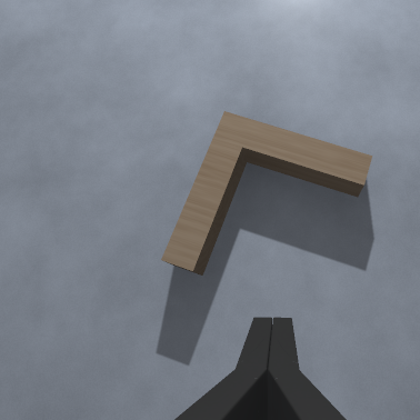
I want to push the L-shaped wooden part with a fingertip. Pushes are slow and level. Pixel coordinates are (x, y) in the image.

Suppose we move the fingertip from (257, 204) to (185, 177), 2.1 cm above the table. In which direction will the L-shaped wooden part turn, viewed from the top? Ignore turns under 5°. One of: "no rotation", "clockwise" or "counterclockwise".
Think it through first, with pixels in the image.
In the image, it goes mostly left.
The center of mass is at (255, 177).
The push's line passes below the center of mass.
Pushing left, below the center of mass, turns it clockwise.
Answer: clockwise
